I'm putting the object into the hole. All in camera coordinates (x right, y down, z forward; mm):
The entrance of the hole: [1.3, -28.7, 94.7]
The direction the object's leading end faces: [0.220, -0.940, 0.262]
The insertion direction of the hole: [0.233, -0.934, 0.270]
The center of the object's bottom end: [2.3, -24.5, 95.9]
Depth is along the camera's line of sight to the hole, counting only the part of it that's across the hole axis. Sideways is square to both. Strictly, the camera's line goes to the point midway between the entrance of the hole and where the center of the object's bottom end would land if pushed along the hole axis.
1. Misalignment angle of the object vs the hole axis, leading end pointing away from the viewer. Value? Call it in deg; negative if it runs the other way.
0
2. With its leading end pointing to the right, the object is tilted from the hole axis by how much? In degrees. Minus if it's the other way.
-1
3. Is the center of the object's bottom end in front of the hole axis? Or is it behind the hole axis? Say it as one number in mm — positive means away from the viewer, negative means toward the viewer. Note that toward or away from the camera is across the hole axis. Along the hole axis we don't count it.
2
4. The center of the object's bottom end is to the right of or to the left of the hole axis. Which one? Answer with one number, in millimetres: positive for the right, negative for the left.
2
